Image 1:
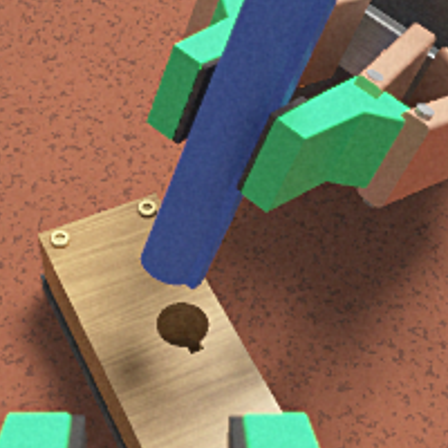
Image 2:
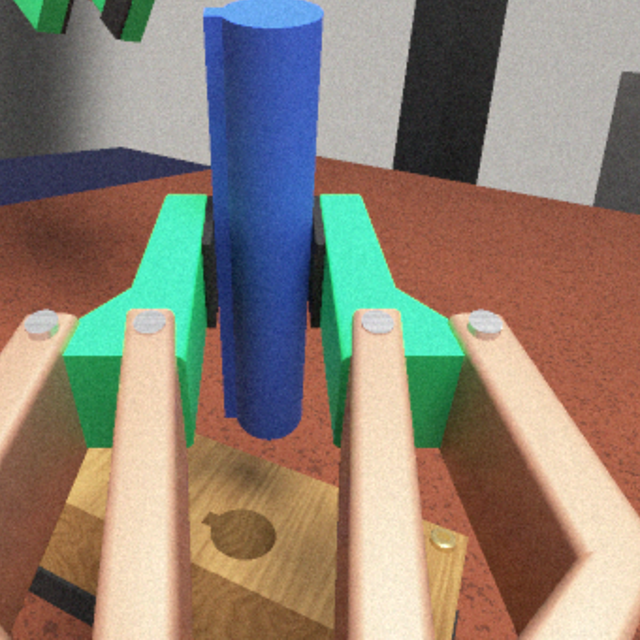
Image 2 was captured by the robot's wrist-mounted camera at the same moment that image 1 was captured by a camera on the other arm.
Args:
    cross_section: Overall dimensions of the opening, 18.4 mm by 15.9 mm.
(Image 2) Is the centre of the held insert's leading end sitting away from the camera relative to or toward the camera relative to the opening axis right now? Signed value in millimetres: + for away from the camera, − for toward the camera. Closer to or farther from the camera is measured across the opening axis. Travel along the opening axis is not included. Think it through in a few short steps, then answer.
Image 2: lower end at [268, 410], opening at [243, 533]
Image 1: lower end at [167, 264], opening at [182, 324]
Let g be the gap along the axis, d the offset away from image 2's camera, and s the offset to the right in image 2
s ≈ 3.1 mm
In image 2 it looks 25.6 mm out along the axis: 0.74 g + 0.67 d - 0.01 s = 25.6
In image 1 it looks 15.8 mm out along the axis: 0.54 g - 0.64 d + 0.55 s = 15.8
Solving: g = 30.9 mm, d = 4.1 mm
Final answer: 4.1
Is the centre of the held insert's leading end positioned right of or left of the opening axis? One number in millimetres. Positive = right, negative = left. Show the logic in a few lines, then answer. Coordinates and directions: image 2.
Lower end at [268, 410], opening at [243, 533]
Gap along the axis ≈ 30.9 mm
Pushed straight in, it lands at [257, 522]
Its miss has a component of 12.7 px right
Scale that way ≈ 4.1 px/mm
Offset = 12.7 / 4.1 = 3.1 mm
Final answer: 3.1
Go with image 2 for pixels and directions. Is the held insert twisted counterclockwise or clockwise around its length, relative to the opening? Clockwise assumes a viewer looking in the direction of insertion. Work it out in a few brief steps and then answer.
Across its lower end, its midline runs from [230, 410] to [307, 410]
Matched to the opening, that would run from [235, 397] to [304, 425]
So it's rolled about 26° counterclockwise
Final answer: counterclockwise
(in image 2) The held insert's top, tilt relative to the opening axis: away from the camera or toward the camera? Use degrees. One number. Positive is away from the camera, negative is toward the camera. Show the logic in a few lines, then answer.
If it were straight, the held insert would be seen about 58° from end-on
It's seen about 37° from end-on
Its top leans 58 - 37 = 21° toward the camera, so its lower end points away from the camera
Final answer: -21
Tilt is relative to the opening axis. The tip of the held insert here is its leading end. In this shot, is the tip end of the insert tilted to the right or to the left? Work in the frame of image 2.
It's tilted to the right.
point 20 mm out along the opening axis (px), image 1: [185, 285]
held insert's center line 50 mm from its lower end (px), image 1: [236, 107]
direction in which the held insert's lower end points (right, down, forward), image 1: [-0.31, 0.62, 0.72]
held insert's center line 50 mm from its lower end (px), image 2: [270, 243]
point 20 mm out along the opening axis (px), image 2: [250, 460]
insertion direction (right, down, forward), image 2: [-0.09, 0.97, 0.21]
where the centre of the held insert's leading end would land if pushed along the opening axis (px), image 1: [165, 326]
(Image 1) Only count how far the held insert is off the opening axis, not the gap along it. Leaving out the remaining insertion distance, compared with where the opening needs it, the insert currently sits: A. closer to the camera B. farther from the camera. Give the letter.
A
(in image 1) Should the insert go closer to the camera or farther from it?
Farther
